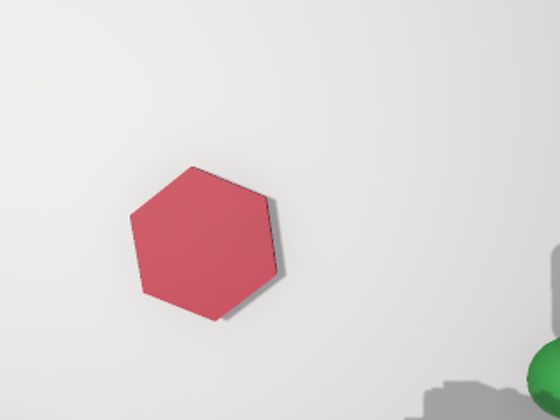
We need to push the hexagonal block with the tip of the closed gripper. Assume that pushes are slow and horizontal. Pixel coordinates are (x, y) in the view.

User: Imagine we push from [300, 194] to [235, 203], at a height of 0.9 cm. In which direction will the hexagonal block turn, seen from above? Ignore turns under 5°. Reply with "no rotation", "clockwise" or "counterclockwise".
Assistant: counterclockwise
